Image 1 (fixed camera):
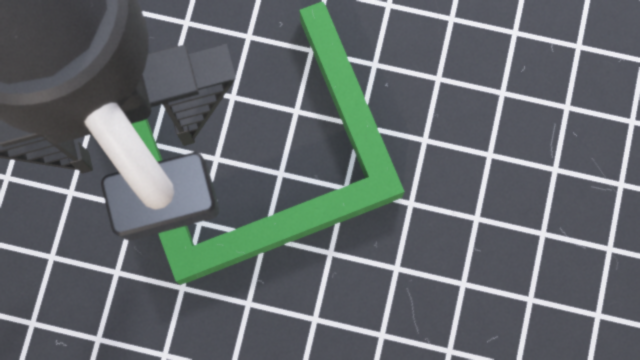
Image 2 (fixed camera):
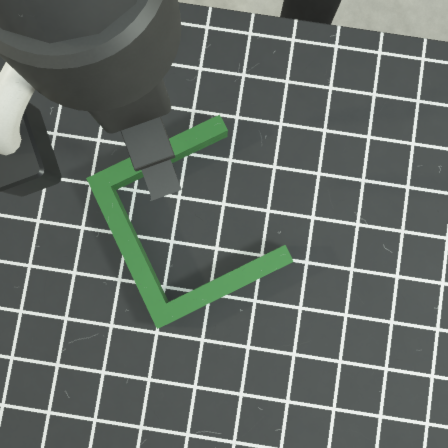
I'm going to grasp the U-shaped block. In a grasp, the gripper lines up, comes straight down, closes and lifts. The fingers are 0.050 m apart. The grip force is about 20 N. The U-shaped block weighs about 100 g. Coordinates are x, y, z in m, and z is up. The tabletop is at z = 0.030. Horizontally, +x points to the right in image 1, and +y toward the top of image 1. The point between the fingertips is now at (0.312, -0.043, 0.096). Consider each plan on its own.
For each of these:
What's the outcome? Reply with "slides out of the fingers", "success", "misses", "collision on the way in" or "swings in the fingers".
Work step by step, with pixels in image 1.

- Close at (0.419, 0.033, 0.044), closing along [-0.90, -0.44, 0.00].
Open fingertips: (294, 65) and (367, 31)
Their height above the table: 0.014 m
Way in: clear.
The fingers overlap it by 0.006 m from their tips.
Width at the pads: 0.016 m
Once gripped, the pads press on it about 5° from head-on.
Weight: about 100 g
Center of mass: (263, 166), 0.083 m horizontally from the middle of where it's gripped
The pads can hold that.
Answer: success

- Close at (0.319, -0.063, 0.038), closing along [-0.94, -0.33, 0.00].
Open fingertips: (124, 218) and (204, 190)
Their height above the table: 0.008 m
Way in: clear.
The fingers overlap it by 0.012 m from their tips.
Width at the pads: 0.015 m
Once gripped, the pads press on it head-on.
Weight: about 100 g
Center of mass: (263, 166), 0.063 m horizontally from the middle of where it's gripped
The pads can hold that.
Answer: success

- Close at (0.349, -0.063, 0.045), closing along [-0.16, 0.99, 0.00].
Open fingertips: (207, 161) and (219, 244)
Their height above the table: 0.015 m
Way in: a finger hits the U-shaped block at (229, 251).
Answer: collision on the way in
